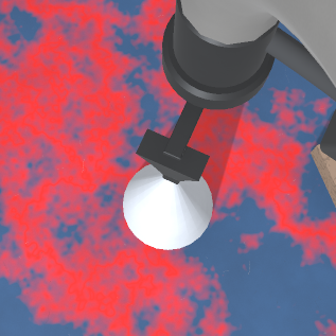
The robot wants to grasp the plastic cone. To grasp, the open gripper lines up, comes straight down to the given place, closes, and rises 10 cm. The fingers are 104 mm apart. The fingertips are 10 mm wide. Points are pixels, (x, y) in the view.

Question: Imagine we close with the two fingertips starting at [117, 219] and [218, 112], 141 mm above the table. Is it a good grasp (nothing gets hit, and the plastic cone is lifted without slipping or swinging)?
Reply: No.
